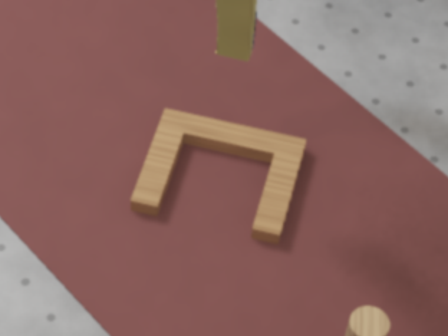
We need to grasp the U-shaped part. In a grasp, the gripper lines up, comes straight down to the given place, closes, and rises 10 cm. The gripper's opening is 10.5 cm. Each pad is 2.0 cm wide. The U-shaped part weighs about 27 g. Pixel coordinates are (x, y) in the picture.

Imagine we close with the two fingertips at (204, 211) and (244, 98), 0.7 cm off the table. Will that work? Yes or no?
Yes
